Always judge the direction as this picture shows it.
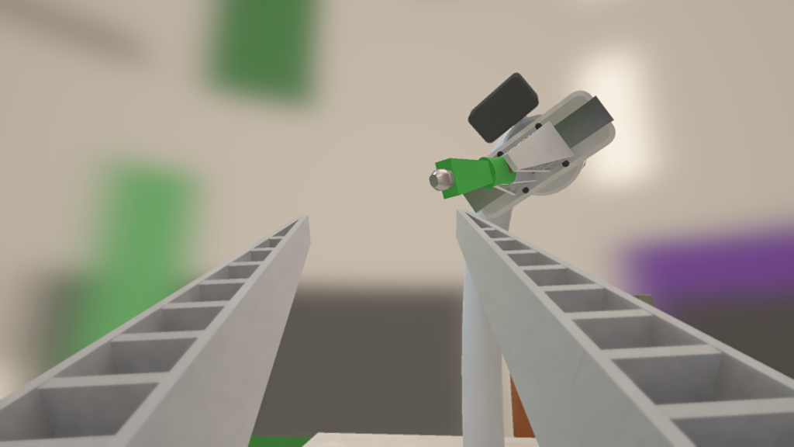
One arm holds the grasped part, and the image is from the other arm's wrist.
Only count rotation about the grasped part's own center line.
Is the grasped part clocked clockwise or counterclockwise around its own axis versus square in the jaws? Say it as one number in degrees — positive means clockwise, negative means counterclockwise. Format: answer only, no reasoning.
21
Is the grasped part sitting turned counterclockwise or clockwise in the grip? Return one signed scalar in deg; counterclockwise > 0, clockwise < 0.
-21
